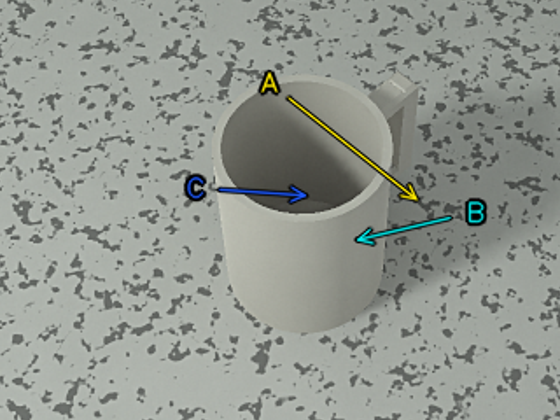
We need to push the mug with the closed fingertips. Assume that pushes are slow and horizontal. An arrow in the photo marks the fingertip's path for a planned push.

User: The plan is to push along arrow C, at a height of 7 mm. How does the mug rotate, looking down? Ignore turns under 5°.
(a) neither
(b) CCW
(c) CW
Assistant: c
